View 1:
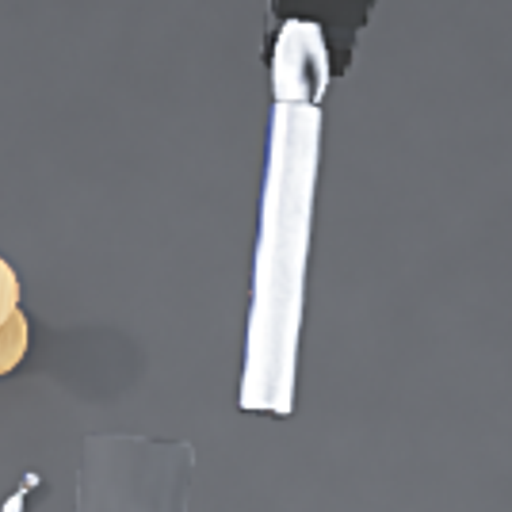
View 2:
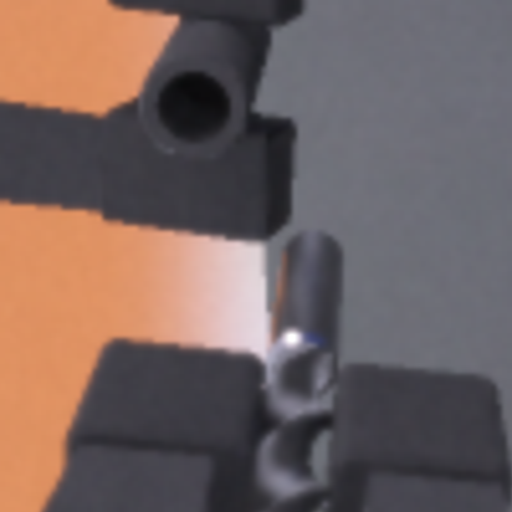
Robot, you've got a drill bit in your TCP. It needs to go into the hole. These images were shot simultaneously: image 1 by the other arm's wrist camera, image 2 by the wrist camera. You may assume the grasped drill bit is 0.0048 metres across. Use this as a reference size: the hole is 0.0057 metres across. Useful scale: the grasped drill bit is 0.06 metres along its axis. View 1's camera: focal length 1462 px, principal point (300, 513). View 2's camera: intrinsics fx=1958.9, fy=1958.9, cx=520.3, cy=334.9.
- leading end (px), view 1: (264, 415)
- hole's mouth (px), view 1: (138, 437)
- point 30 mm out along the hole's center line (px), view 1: (178, 57)
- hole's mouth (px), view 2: (194, 107)
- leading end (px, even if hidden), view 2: (313, 258)
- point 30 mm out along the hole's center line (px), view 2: (153, 200)
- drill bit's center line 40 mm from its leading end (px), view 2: (294, 441)
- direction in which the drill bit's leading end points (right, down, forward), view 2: [-0.07, -0.31, 0.95]
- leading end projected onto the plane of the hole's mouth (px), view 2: (314, 247)
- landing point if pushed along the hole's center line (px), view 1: (260, 453)
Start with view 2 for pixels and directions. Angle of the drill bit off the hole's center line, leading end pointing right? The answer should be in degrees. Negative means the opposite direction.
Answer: 0
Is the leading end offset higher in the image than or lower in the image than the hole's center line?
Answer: lower
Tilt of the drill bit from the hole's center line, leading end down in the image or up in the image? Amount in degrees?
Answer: 0°
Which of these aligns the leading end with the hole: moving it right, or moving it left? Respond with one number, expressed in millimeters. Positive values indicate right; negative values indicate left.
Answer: -9
